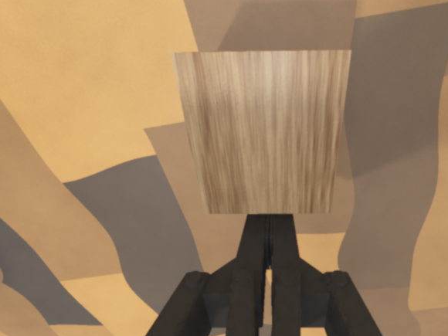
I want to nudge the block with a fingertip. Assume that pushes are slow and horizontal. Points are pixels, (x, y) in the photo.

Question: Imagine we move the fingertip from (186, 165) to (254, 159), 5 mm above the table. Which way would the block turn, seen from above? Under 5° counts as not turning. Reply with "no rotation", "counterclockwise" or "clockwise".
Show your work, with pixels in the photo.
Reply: In the photo, it goes mostly right.
The center of mass is at (267, 123). Projected to the push's height, it's at (269, 111).
The push's line passes below the center of mass.
Pushing right, below the center of mass, turns it counterclockwise.
Answer: counterclockwise
